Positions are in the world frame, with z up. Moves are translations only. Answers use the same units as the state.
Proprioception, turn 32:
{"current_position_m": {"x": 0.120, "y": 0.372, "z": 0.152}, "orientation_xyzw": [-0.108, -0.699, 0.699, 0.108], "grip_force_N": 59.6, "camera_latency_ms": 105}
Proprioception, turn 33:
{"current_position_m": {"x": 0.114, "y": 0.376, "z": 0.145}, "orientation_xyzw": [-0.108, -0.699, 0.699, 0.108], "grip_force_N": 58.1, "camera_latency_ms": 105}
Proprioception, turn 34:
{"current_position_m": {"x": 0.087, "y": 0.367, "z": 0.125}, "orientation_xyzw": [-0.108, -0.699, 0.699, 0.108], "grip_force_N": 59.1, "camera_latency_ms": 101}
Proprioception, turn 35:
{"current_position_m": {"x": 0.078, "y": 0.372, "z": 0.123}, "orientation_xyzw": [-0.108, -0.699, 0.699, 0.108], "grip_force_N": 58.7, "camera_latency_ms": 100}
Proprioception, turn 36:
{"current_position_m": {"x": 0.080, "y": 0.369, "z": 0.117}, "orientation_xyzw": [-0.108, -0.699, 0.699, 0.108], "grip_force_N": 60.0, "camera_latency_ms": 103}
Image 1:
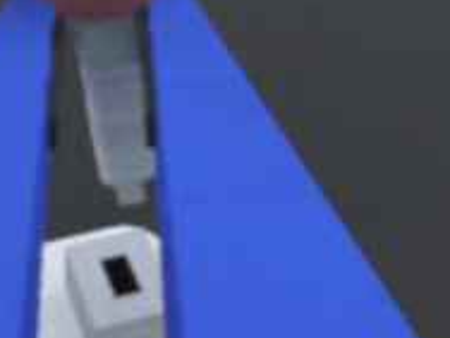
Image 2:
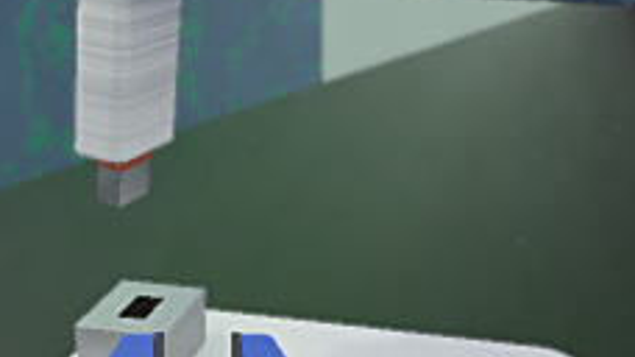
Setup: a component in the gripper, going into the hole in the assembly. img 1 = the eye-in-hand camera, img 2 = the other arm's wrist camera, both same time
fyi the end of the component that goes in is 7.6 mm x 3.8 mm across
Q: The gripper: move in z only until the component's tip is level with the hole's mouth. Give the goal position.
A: {"x": 0.080, "y": 0.369, "z": 0.099}
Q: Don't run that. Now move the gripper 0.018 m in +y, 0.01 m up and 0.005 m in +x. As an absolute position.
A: {"x": 0.085, "y": 0.387, "z": 0.127}
